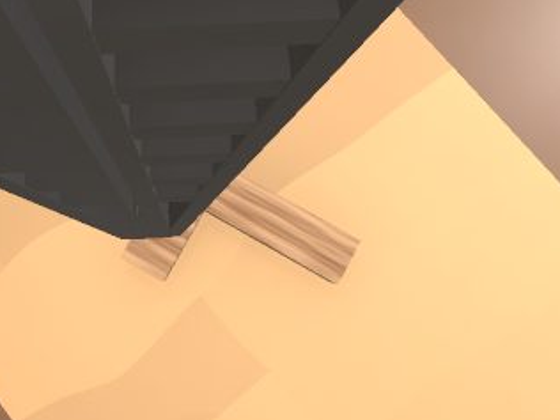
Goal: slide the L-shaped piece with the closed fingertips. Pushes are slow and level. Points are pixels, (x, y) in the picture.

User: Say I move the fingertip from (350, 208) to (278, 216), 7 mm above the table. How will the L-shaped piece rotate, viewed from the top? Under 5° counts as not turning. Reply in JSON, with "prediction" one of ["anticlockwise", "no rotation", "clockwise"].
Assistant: {"prediction": "clockwise"}
